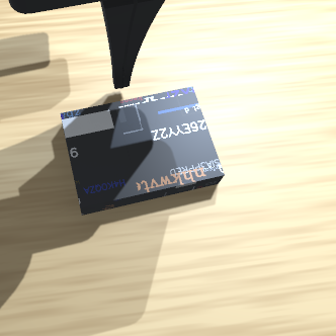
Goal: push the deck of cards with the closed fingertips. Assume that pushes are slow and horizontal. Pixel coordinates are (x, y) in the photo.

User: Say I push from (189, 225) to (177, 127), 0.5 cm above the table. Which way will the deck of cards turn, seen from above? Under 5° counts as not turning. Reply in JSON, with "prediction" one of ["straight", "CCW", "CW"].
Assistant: {"prediction": "CCW"}

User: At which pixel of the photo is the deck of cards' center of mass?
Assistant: (139, 148)

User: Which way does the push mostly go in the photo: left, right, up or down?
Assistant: up
